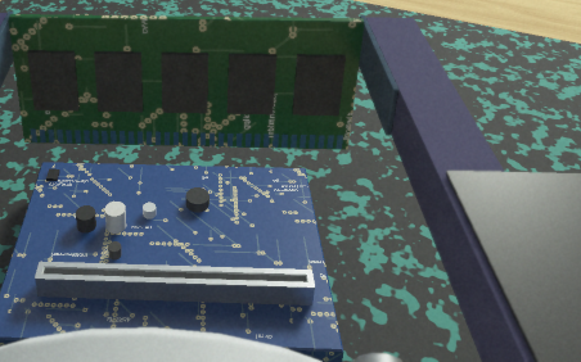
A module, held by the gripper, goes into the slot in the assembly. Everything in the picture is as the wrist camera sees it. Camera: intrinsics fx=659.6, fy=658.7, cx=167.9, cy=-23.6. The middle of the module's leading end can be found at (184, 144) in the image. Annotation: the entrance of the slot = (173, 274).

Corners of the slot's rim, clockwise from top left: (48, 267), (301, 275), (302, 281), (47, 273)
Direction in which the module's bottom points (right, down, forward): [0.01, 0.91, 0.42]
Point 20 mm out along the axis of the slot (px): (173, 219)
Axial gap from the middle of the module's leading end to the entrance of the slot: 54.8 mm
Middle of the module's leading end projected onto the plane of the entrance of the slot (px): (184, 313)
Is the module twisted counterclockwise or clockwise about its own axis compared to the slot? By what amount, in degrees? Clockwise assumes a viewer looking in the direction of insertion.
0.0°
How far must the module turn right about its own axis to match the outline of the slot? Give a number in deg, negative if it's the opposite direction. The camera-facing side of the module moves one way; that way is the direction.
0.0
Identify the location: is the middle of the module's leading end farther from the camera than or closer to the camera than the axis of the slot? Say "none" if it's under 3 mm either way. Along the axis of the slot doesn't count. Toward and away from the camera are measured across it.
Closer
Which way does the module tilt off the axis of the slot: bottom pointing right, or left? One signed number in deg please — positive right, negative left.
0.1
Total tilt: 0.6°
